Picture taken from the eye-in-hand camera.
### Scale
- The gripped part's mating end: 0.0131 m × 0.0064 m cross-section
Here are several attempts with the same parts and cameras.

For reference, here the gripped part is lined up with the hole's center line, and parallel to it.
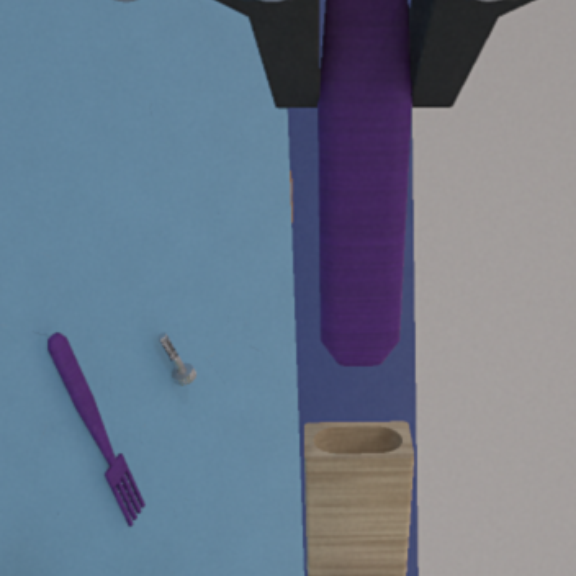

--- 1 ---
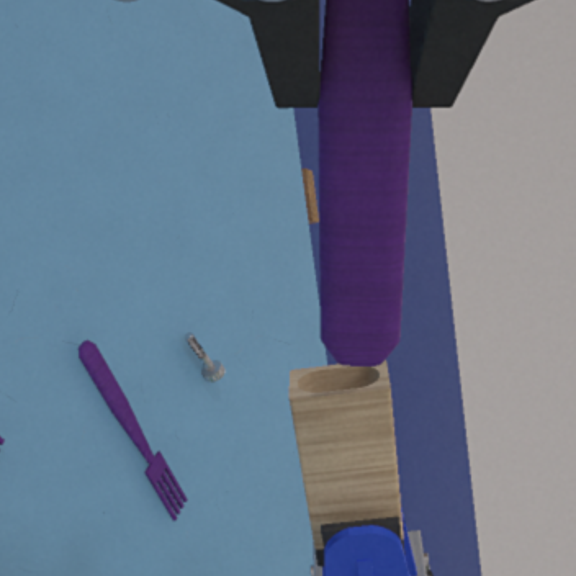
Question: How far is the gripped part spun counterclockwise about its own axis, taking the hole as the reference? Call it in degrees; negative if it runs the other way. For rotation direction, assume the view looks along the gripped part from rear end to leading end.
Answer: -3.3
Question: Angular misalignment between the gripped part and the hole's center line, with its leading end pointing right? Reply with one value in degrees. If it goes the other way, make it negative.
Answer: -6.7
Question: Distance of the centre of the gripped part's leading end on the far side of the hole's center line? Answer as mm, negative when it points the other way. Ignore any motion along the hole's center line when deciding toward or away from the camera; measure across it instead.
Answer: -16.1
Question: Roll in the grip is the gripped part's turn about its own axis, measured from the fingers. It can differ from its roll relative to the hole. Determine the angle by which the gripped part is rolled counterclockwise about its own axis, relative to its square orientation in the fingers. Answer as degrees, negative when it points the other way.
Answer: -3.3
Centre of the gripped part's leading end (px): (359, 361)

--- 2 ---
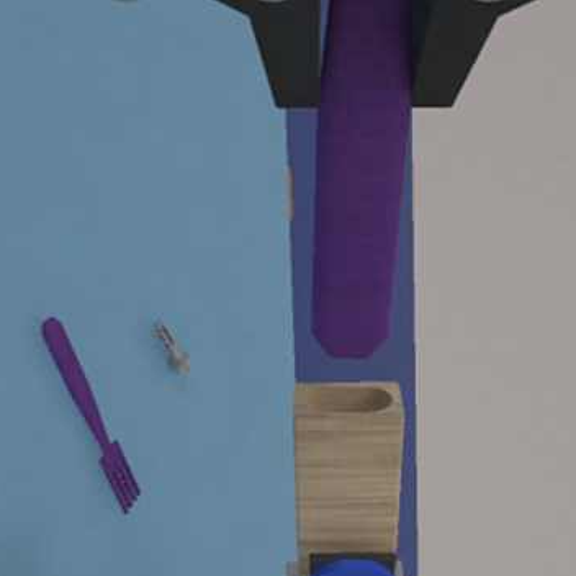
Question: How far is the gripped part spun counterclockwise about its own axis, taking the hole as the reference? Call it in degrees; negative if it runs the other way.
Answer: 0.0
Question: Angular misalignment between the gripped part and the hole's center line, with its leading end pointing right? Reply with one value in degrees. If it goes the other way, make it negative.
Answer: -2.5
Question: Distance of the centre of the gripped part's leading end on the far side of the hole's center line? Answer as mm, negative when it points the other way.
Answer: 1.2
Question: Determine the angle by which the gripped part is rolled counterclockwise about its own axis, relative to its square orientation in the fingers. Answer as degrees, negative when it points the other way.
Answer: -0.1
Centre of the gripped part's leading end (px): (348, 352)

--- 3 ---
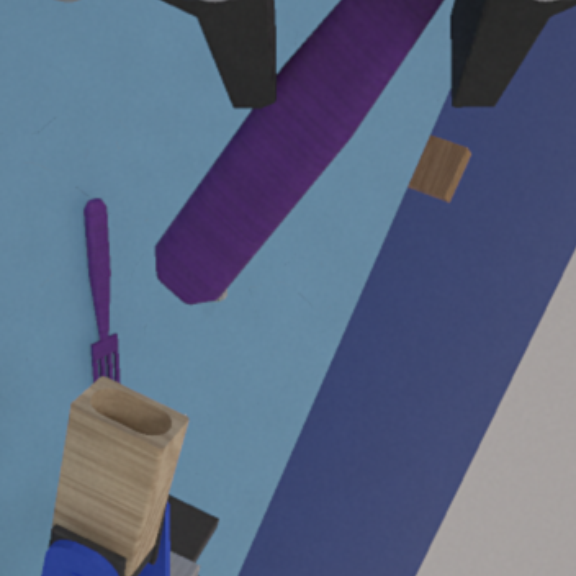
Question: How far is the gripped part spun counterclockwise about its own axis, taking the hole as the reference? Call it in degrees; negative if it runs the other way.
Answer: 2.0
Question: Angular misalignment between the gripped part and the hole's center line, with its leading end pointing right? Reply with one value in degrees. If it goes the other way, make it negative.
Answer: -19.4
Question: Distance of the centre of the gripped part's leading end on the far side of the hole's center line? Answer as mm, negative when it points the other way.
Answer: 0.4
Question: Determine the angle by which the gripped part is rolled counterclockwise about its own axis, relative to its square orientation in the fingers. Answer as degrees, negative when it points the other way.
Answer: -21.1
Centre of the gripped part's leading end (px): (175, 287)

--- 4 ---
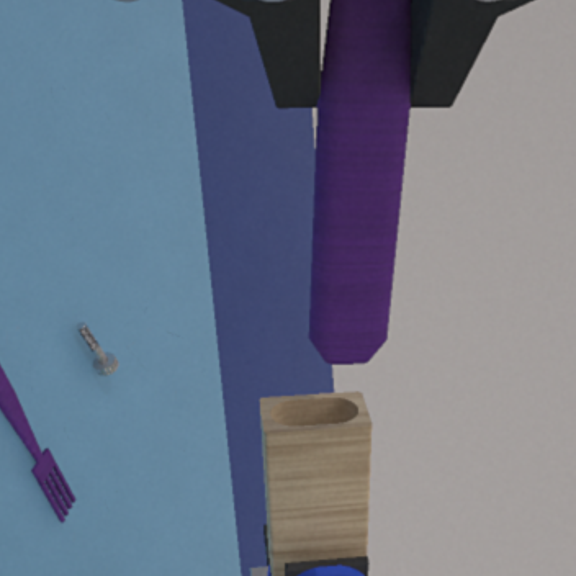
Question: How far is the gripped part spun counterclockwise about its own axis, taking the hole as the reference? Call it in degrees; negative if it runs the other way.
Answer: 1.4
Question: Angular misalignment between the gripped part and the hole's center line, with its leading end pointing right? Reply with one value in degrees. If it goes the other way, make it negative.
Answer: -2.8
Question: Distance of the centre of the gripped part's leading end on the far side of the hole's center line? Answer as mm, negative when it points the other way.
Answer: -2.9
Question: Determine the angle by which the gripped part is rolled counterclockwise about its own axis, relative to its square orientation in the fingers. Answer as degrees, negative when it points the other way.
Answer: 7.9
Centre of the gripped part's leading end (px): (346, 359)

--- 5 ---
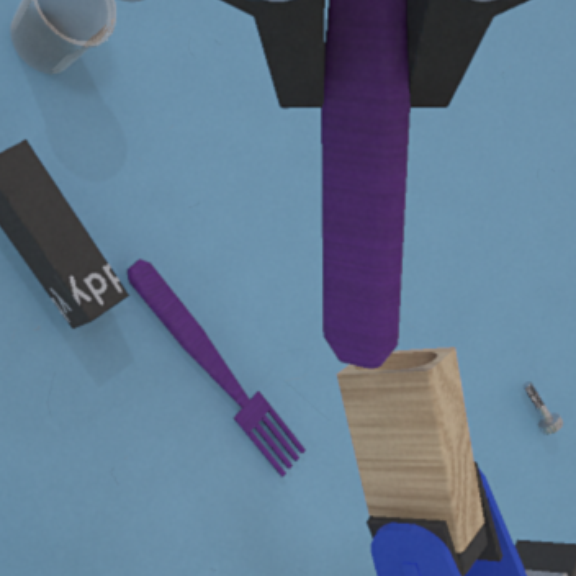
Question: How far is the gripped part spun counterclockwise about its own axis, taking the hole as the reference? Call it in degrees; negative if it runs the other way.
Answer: 0.8
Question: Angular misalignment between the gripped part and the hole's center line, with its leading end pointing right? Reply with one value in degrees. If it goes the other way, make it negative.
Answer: -12.4
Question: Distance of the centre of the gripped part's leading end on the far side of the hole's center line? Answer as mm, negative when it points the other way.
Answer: -11.2
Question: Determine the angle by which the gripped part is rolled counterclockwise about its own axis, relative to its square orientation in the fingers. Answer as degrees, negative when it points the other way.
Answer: -29.4
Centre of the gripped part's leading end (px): (359, 361)
